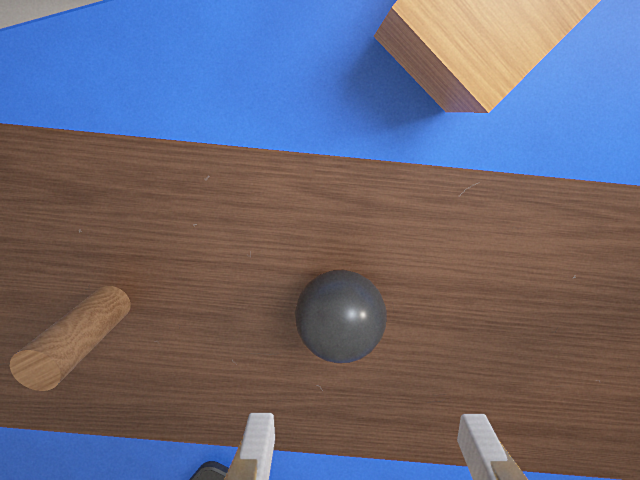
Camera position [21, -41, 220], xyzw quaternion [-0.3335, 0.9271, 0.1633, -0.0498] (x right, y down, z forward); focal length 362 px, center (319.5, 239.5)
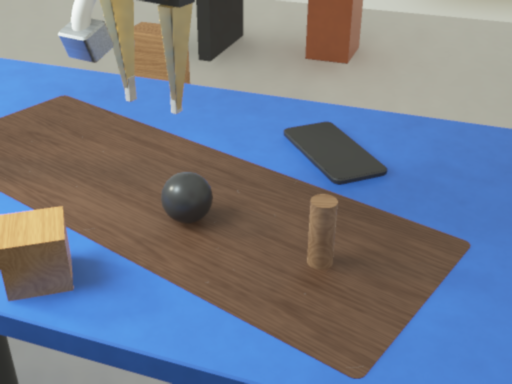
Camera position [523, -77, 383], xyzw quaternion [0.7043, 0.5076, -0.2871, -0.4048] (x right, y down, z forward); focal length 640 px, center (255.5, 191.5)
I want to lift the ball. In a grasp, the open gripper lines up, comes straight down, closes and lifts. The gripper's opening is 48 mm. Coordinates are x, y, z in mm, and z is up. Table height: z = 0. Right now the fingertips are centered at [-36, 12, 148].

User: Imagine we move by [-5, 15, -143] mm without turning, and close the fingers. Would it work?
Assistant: No

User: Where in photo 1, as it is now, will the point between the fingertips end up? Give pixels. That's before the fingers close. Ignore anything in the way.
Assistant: [332, 262]

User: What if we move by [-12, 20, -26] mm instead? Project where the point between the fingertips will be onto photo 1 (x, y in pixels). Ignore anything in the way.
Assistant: [344, 415]

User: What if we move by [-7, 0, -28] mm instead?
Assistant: [372, 369]

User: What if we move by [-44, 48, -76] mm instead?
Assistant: [353, 402]

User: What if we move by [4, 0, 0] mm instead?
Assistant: [355, 419]
